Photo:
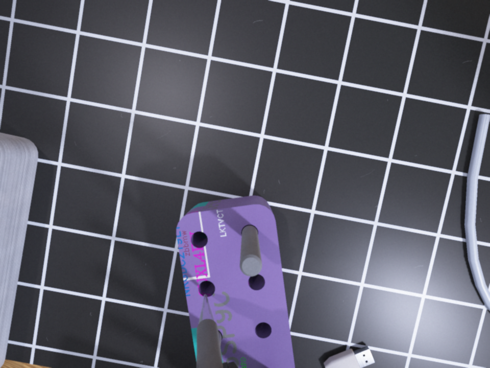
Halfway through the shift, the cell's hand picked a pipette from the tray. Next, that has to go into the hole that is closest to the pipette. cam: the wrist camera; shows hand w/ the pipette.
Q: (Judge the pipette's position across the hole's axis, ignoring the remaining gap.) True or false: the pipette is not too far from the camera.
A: False

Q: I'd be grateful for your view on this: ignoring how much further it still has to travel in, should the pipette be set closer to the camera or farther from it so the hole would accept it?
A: closer

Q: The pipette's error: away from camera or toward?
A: Away from the camera.

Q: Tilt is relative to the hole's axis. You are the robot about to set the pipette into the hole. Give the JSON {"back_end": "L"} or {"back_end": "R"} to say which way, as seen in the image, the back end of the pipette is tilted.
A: {"back_end": "R"}

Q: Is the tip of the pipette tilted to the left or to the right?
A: The tip is tilted to the left.

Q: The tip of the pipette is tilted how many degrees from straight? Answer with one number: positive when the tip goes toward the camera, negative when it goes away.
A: -7°
